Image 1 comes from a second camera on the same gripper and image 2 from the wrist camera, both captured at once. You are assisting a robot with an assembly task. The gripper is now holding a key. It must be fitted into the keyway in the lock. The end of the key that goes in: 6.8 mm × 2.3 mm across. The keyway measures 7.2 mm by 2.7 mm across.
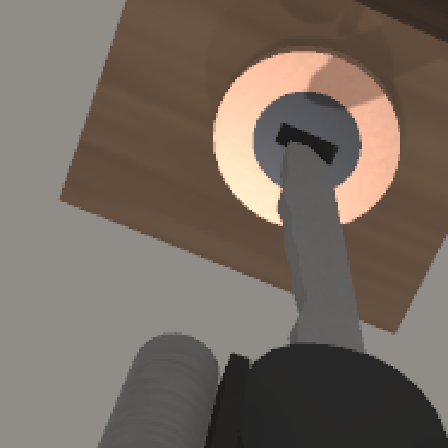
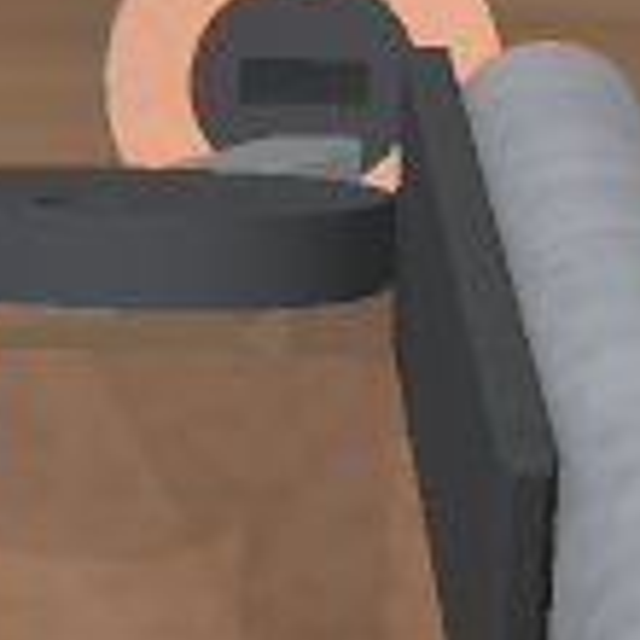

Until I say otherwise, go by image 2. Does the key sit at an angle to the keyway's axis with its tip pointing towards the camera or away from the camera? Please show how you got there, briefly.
Tip at (341, 159)
30 mm back along its center line: (198, 209)
If it were straight, that would be at (402, 393)
The difference has a component of 208.3 px towards the camera
At about 22.64 px/mm, that's 208.3 / 22.64 = 9.2 mm
Its rear end leans asin(9.2 / 30) = 18° that way, so its tip points away from the camera
Final answer: Away

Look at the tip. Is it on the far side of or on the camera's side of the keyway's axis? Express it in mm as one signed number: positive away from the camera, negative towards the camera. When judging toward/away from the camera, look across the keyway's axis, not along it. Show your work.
Image 2: tip at (341, 159), keyway at (304, 82)
Image 1: tip at (294, 150), keyway at (306, 144)
Let g be the gap along the axis, d the offset away from image 2's camera, and s the offset to the right in image 2
s ≈ 0.9 mm
In image 2 it looks 4.4 mm out along the axis: 0.3 g + 0.95 d - 0.01 s = 4.4
In image 1 it looks 1.0 mm out along the axis: 0.35 g - 0.93 d + 0.09 s = 1.0
Solving: g = 8.1 mm, d = 2.1 mm
Final answer: 2.1

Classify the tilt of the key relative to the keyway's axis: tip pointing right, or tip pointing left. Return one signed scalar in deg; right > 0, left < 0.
12
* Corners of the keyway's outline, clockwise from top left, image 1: (282, 121), (339, 146), (330, 165), (274, 141)
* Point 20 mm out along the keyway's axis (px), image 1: (292, 211)
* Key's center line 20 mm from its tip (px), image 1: (315, 280)
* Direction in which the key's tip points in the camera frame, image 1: [-0.15, -0.72, 0.67]
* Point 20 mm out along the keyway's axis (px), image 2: (333, 205)
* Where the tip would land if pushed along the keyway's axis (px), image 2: (329, 111)
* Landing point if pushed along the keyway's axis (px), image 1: (300, 126)

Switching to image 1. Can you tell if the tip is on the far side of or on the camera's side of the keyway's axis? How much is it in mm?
1.9 mm to the camera's side
